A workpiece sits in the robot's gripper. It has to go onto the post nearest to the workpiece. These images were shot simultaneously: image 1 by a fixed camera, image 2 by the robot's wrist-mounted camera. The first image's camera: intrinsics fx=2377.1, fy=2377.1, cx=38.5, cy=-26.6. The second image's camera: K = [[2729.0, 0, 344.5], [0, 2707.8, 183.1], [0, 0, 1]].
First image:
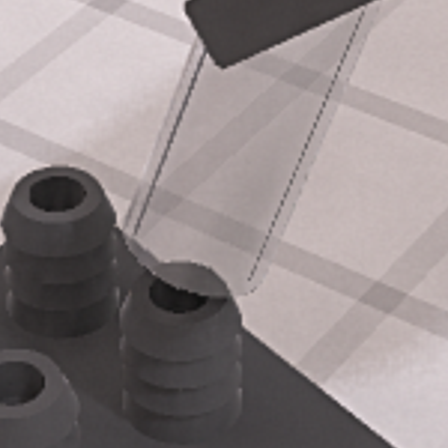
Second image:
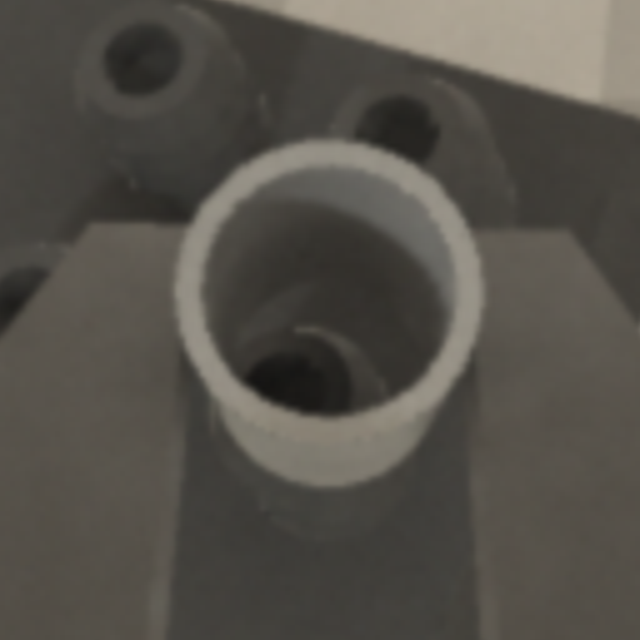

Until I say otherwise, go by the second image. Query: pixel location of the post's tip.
(283, 394)
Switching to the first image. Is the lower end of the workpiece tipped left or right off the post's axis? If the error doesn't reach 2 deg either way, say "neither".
Left
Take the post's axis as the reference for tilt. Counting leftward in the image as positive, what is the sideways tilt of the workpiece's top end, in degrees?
-19°
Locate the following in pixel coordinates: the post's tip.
(179, 292)
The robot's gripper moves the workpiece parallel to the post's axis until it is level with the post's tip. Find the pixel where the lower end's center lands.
(194, 270)
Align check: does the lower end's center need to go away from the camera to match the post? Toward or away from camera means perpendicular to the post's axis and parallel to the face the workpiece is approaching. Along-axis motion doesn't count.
No
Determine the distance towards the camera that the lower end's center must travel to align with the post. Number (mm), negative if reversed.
3.6
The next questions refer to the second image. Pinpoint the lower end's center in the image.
(327, 373)
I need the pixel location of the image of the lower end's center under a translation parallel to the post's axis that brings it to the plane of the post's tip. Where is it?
(336, 386)
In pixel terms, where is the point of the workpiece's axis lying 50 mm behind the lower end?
(329, 294)
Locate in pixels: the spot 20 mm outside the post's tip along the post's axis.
(211, 296)
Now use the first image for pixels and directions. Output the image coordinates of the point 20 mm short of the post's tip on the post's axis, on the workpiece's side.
(175, 142)
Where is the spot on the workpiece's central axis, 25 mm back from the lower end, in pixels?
(271, 59)
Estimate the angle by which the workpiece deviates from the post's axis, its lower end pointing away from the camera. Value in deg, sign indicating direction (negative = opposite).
-4
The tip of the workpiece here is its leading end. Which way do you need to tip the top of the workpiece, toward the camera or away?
toward
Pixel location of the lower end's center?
(194, 250)
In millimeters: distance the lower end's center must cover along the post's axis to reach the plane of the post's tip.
2.8 mm
